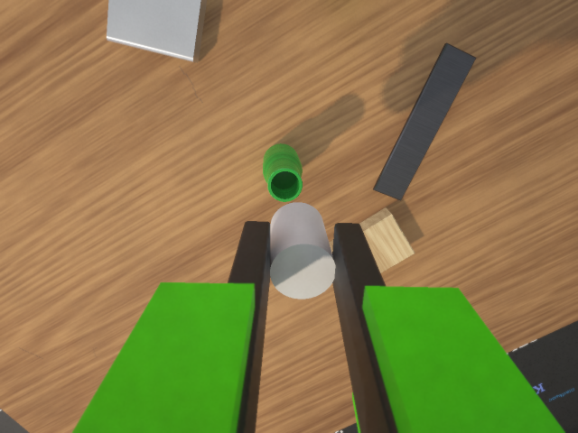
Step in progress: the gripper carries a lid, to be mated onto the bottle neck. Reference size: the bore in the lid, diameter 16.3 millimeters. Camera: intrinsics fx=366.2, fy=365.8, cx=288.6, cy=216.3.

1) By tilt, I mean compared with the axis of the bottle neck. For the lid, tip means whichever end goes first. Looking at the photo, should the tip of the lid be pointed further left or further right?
It should be pointed further left.

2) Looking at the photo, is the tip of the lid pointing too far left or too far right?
It's pointing too far right.

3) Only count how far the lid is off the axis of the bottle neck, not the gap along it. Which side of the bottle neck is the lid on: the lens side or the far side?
the far side

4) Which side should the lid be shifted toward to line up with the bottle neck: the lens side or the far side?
the lens side

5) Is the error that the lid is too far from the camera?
Yes

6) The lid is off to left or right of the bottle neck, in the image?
Right

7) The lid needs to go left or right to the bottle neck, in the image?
Left

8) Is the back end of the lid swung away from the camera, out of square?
Yes

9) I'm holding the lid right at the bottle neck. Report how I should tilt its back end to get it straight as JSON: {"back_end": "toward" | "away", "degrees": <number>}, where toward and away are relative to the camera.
{"back_end": "toward", "degrees": 5}
